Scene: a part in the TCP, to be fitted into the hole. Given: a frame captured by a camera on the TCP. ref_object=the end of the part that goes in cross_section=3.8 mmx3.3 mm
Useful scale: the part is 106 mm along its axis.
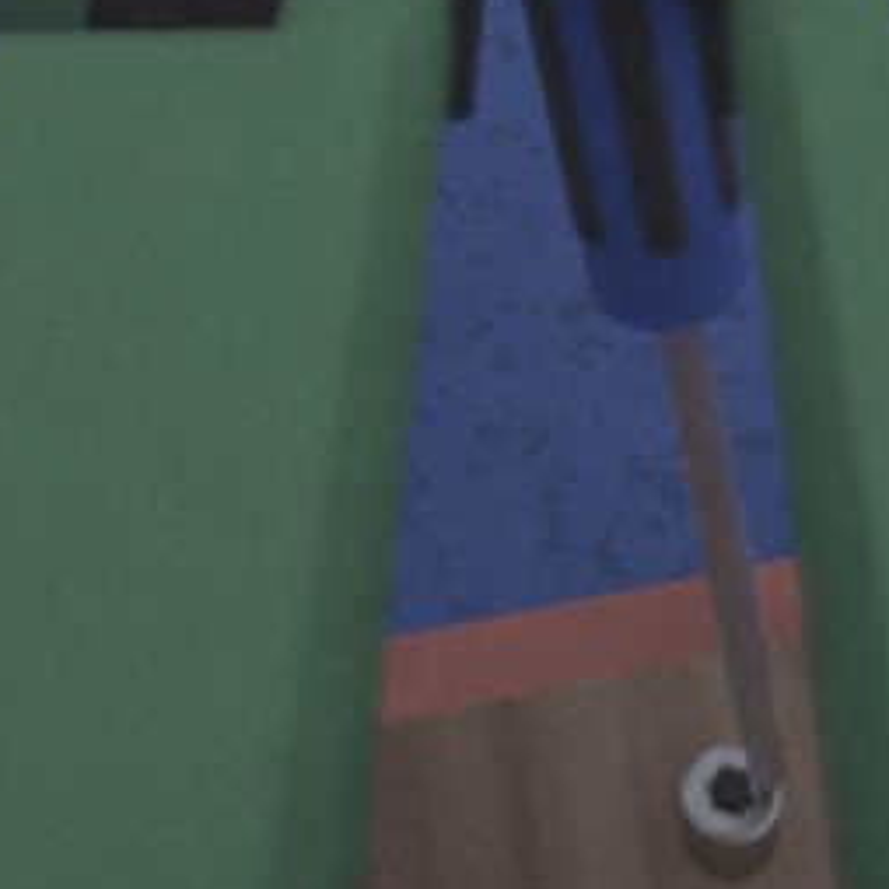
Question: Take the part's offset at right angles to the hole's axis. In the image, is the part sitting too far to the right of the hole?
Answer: Yes
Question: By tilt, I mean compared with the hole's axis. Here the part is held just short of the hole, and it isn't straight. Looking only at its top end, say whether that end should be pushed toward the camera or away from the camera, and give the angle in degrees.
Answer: Away from the camera, 2.9°
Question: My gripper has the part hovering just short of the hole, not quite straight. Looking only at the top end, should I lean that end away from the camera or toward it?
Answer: Away from the camera.
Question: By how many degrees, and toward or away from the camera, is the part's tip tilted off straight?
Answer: 2.9 degrees, away from the camera.
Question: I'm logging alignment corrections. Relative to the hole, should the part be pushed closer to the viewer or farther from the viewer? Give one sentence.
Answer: It should be pushed closer to the viewer.
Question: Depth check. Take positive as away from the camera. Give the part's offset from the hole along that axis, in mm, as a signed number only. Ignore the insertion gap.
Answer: +1.1
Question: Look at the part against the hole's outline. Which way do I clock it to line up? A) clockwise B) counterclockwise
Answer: B
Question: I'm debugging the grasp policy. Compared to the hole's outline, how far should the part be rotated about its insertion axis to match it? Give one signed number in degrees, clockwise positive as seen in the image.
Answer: -10.7°
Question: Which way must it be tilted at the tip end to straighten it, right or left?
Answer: left
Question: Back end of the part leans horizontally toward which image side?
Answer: Left
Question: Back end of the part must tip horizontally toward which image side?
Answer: Right
